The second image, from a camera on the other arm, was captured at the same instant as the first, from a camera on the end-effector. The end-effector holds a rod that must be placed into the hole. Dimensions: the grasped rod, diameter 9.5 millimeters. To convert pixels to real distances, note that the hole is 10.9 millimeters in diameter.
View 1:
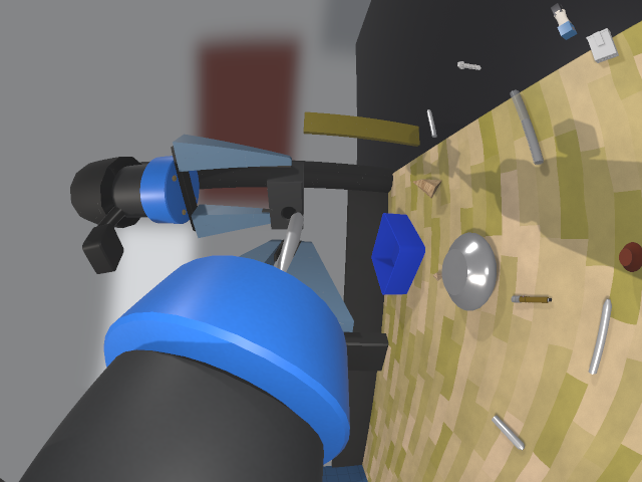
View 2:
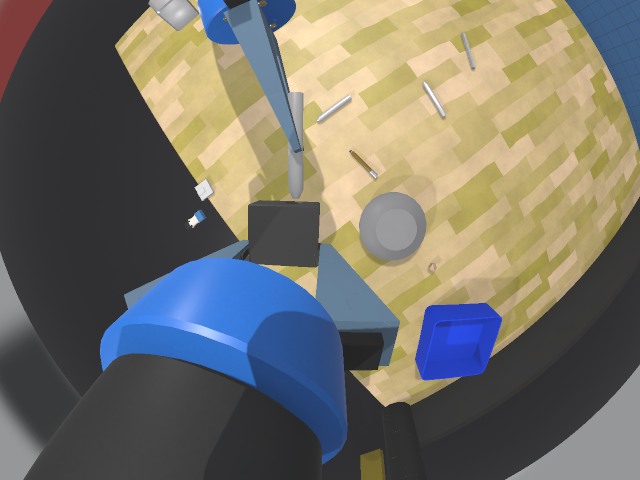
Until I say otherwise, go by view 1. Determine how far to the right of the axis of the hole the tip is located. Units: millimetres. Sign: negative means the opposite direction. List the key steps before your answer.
Tip at [298, 214], hole at [289, 213]
Gap along the axis ≈ 2.2 mm
Pushed straight in, it lands at [298, 213]
Its miss has a component of 9.2 px to the right
Scale that way ≈ 1.37 px/mm
Offset = 9.2 / 1.37 = 6.7 mm
Answer: 6.7

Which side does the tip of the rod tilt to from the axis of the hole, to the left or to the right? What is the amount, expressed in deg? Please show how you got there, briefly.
Tip at [298, 214]
50 mm back along its center line: [286, 261]
If it were straight, that would be at [295, 263]
The difference has a component of 8.9 px to the left
At about 1.74 px/mm, that's 8.9 / 1.74 = 5.1 mm
Its tail end leans asin(5.1 / 50) = 6° that way, so its tip points to the right
Answer: right, 6 degrees
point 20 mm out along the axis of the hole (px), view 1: [287, 230]
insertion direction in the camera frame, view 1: [-0.03, -0.64, 0.77]
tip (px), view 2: [296, 198]
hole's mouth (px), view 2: [295, 202]
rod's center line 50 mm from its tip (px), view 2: [295, 119]
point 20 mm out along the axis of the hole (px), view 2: [296, 170]
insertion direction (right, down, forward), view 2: [-0.04, 0.97, 0.24]
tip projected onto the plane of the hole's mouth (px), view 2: [295, 201]

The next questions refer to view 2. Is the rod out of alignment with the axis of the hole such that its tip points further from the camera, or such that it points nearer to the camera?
further

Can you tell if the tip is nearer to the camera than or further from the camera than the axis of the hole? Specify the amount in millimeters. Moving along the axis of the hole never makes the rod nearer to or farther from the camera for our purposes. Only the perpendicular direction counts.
further, 6.8 mm
